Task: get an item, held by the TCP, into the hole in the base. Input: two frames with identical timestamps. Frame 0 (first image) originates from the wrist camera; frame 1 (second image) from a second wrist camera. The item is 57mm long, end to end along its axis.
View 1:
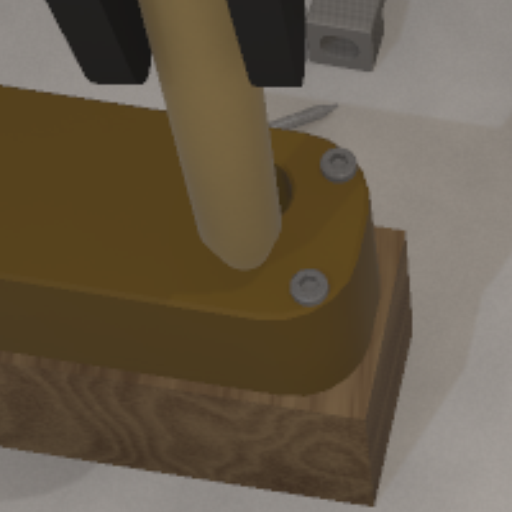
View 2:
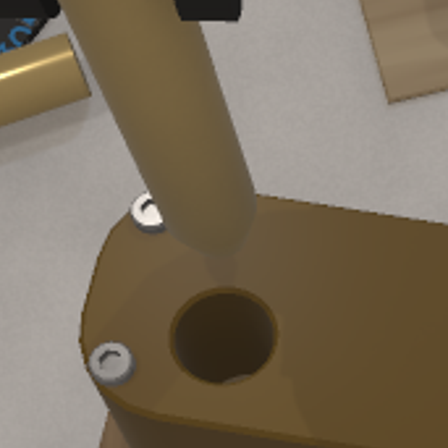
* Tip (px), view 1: x=244, y=248
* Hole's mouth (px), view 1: x=250, y=190
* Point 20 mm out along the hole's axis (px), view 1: x=225, y=103
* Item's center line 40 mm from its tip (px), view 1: x=205, y=52
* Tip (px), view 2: x=220, y=233
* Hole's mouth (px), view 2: x=223, y=335
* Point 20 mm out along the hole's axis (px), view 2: x=198, y=254
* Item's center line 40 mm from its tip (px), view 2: x=136, y=23
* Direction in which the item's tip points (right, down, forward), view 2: [0.02, 0.33, 0.95]
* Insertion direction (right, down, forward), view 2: [-0.04, 0.34, 0.94]
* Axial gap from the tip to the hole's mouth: 3.6 mm
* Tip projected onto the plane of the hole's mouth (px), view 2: x=224, y=247
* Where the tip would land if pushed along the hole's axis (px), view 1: x=248, y=261

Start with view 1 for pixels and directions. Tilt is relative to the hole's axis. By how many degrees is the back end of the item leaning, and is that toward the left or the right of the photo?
3°, toward the right.

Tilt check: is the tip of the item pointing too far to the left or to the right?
left

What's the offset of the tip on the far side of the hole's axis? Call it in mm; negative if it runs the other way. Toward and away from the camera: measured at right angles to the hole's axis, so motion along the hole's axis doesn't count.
-11.2
